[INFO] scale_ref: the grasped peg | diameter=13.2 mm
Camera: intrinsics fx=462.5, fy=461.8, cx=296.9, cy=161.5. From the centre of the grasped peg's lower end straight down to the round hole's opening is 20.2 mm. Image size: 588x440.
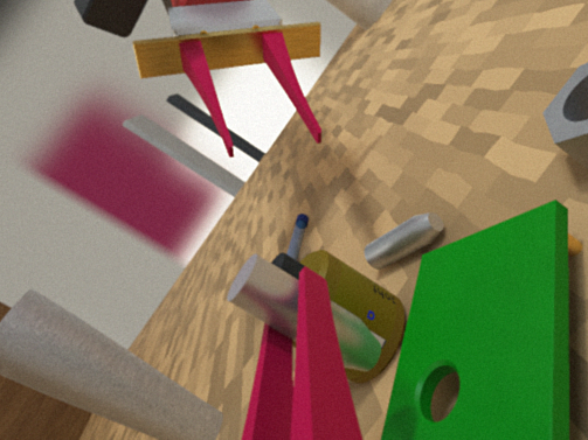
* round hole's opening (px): (436, 390)
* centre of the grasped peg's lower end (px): (371, 355)
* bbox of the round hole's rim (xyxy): [416, 363, 457, 420]
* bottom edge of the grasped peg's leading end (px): (363, 370)
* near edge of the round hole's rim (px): (453, 401)
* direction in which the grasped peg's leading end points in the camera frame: [0.81, 0.55, 0.17]
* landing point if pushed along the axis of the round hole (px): (429, 391)
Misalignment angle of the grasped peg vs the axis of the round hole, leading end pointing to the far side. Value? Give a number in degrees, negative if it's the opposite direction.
0
